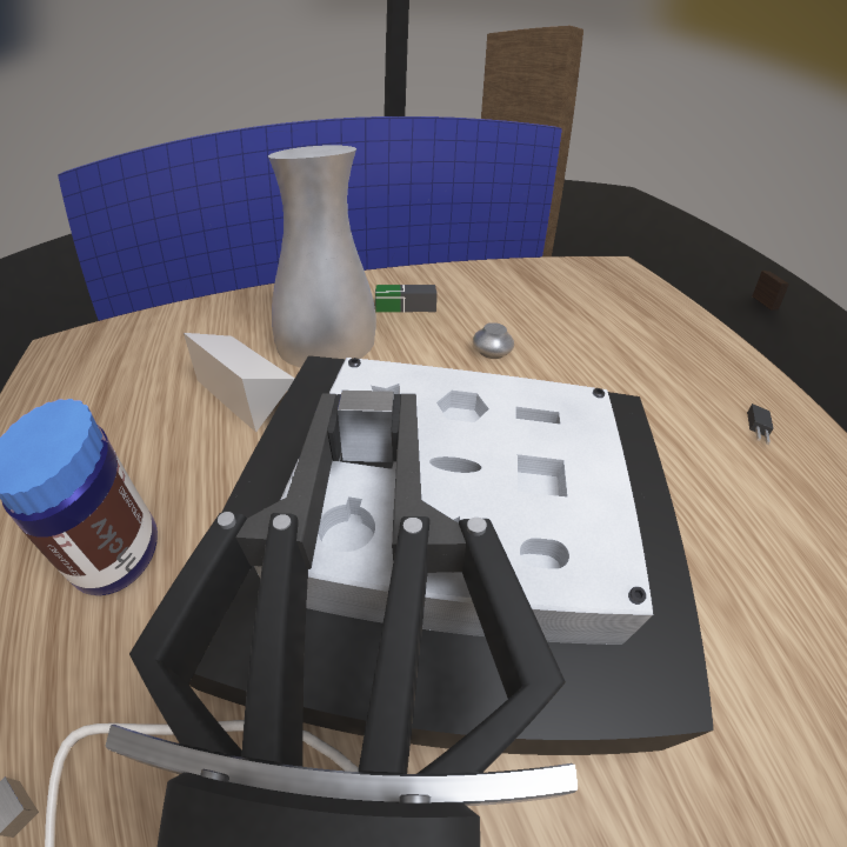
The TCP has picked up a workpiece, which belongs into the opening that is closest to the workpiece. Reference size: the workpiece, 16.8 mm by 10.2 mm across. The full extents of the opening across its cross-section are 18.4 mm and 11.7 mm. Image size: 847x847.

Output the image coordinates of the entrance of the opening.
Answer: [369, 453]
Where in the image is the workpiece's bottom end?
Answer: [368, 451]
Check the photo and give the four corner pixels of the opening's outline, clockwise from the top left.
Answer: [348, 438], [398, 444], [391, 469], [339, 461]
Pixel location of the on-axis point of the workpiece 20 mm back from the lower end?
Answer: [366, 406]
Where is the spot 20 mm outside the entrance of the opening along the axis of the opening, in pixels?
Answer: [366, 409]
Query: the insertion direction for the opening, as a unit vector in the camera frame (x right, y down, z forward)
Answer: [-0.04, 0.74, 0.67]
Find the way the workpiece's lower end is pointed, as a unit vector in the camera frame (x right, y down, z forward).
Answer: [-0.04, 0.76, 0.65]
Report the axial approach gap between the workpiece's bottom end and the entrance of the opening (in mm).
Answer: 1.7 mm
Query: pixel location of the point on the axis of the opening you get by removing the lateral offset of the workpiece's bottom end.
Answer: [369, 449]
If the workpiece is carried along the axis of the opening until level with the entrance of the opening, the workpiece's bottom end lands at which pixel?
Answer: [369, 454]
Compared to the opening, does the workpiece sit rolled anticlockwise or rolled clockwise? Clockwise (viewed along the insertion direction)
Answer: Anticlockwise
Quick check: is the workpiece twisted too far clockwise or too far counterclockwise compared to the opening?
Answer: counterclockwise
